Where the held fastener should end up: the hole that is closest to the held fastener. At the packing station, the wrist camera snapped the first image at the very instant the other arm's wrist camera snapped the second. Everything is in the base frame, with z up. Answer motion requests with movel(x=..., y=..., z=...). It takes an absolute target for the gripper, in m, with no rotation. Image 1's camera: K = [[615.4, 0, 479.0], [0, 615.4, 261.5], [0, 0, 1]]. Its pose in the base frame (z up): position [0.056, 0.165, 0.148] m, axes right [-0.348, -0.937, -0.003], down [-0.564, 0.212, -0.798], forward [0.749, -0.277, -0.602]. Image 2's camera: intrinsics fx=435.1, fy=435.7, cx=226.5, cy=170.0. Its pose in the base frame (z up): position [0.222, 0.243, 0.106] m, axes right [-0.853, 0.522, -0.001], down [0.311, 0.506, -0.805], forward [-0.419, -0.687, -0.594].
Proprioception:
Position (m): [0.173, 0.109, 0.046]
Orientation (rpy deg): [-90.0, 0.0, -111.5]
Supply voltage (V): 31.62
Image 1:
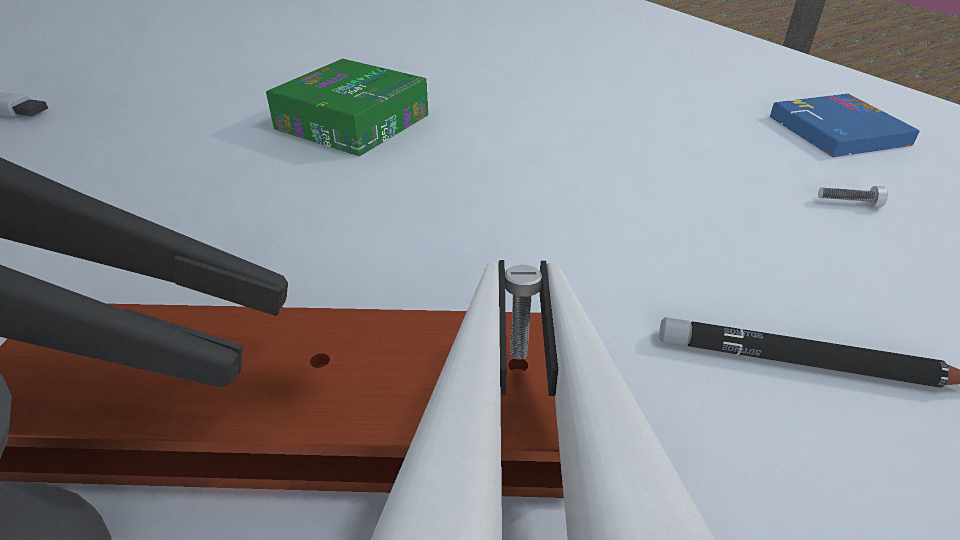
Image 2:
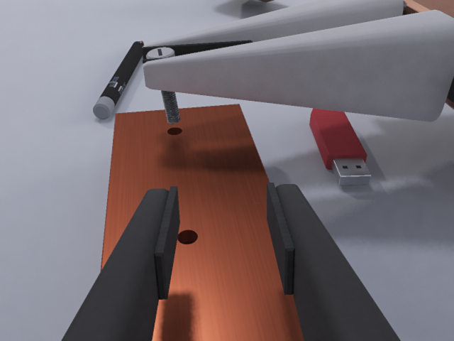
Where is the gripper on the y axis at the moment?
0.109 m
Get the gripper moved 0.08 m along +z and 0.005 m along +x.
movel(x=0.178, y=0.109, z=0.126)
